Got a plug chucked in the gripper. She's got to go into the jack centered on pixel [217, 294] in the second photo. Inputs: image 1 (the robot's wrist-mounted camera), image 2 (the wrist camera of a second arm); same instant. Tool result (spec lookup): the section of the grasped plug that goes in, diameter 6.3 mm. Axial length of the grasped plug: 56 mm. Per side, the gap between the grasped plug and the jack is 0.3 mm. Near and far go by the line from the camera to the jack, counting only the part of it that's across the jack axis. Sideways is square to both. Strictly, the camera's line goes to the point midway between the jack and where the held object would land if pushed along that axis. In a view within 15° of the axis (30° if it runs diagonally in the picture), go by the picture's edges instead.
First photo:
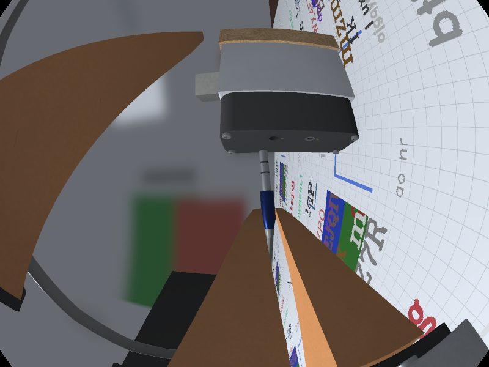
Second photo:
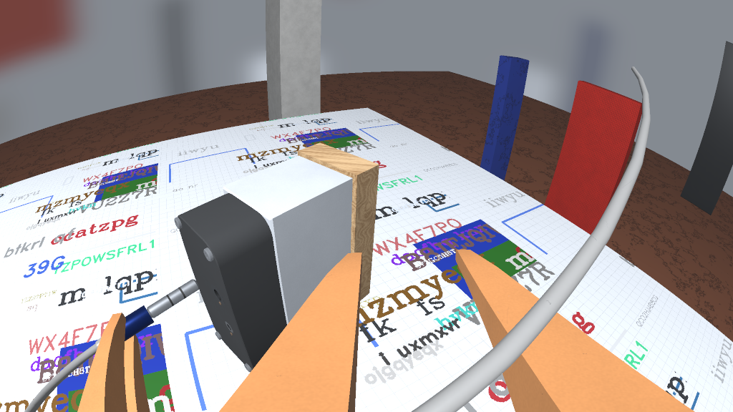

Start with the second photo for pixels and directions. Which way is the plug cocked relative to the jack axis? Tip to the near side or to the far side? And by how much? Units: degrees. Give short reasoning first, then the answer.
If it were straight, the plug would be seen about 79° from end-on
It's seen about 81° from end-on
Its tail end leans 81 - 79 = 2° to the far side, so its tip points to the near side
Final answer: 2 deg to the near side
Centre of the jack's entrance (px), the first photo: (273, 138)
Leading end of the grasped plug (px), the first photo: (262, 150)
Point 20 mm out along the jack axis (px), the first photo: (275, 165)
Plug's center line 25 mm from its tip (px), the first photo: (266, 184)
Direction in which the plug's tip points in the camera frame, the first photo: [-0.07, -0.99, 0.15]
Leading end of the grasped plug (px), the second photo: (196, 283)
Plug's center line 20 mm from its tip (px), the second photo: (165, 303)
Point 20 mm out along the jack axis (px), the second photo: (185, 314)
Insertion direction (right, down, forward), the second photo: [0.63, -0.38, 0.68]
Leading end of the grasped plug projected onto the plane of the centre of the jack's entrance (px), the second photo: (207, 277)
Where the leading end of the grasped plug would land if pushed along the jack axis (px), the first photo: (262, 142)
